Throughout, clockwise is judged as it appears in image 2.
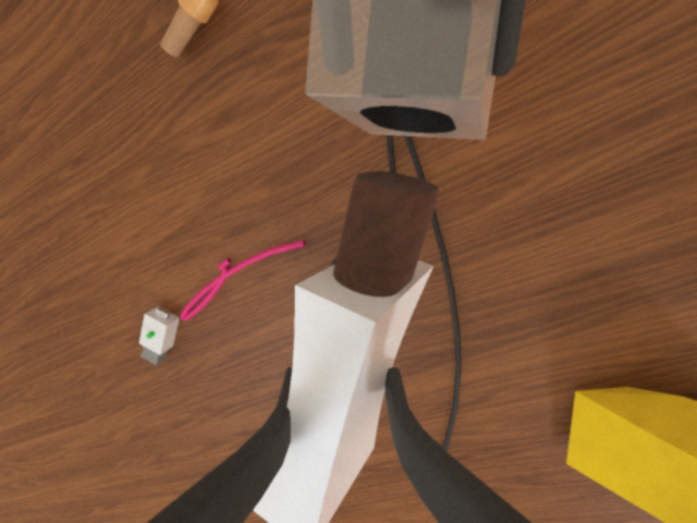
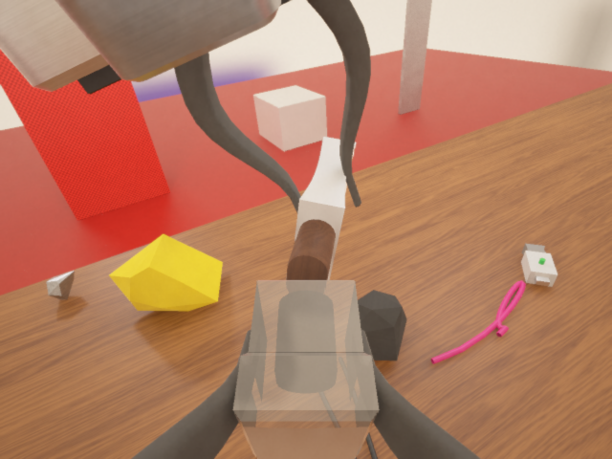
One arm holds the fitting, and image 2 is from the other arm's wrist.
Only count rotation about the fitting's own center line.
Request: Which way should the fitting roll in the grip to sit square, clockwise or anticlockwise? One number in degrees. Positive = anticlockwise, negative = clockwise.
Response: 28

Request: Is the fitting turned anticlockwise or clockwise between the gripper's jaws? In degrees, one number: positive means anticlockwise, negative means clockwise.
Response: -28
